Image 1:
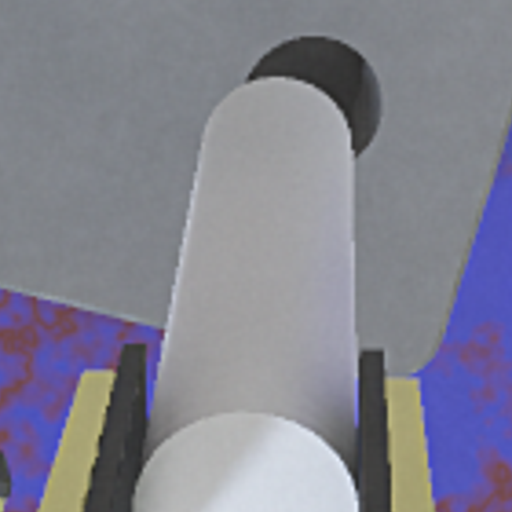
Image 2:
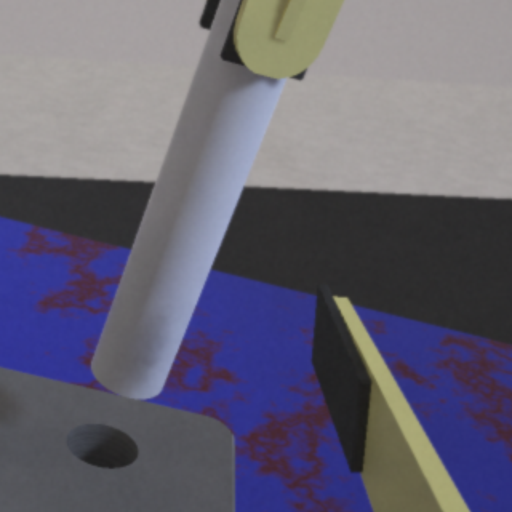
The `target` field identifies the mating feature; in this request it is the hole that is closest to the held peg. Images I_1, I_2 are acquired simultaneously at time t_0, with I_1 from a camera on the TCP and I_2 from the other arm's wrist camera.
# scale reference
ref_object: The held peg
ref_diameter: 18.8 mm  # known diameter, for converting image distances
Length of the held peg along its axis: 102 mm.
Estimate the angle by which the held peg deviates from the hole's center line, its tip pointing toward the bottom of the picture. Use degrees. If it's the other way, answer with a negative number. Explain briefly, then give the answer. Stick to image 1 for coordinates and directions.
Tip at (277, 149)
50 mm back along its center line: (264, 292)
If it were straight, that would be at (319, 255)
The difference has a component of 36.1 px toward the bottom of the picture
At about 9.21 px/mm, that's 36.1 / 9.21 = 3.9 mm
Its rear end leans asin(3.9 / 50) = 4° that way, so its tip points toward the top of the picture
Final answer: -4
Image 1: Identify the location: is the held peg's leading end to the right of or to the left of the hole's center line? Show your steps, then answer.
Tip at (277, 149), hole at (311, 106)
Gap along the axis ≈ 26.4 mm
Pushed straight in, it lands at (259, 106)
Its miss has a component of 52.2 px left
Scale that way ≈ 7.26 px/mm
Offset = 52.2 / 7.26 = 7.2 mm
Final answer: Left
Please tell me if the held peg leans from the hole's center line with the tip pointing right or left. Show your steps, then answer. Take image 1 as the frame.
Tip at (277, 149)
50 mm back along its center line: (264, 292)
If it were straight, that would be at (319, 255)
The difference has a component of 54.6 px left
At about 9.53 px/mm, that's 54.6 / 9.53 = 5.7 mm
Its rear end leans asin(5.7 / 50) = 7° that way, so its tip points right
Final answer: Right
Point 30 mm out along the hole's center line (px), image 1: (337, 155)
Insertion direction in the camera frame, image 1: [-0.10, -0.22, 0.97]
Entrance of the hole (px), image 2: (102, 445)
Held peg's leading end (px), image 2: (127, 374)
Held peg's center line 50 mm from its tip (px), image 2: (192, 201)
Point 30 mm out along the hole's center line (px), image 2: (125, 346)
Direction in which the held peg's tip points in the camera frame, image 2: [-0.30, 0.86, 0.41]
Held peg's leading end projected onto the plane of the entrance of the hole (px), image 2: (106, 462)
